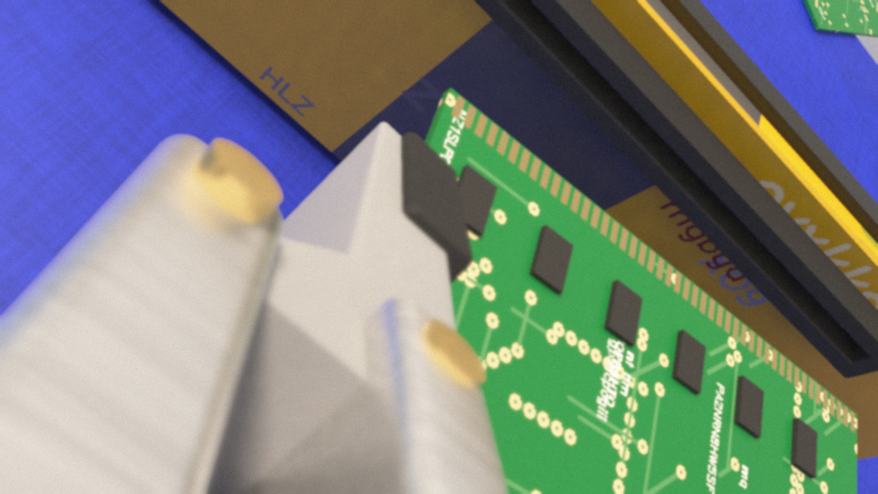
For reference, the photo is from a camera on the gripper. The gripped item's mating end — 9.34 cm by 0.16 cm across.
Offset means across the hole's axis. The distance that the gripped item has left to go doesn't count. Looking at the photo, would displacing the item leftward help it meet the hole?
Yes

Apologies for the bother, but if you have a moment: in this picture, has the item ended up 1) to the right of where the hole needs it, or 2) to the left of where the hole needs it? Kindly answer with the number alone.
1

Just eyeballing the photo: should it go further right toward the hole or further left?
It should go further left.

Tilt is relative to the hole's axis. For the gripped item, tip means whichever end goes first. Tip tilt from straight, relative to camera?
7° toward the camera.

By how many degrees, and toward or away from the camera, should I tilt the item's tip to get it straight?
7 degrees, away from the camera.

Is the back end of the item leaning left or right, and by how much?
Right, 5°
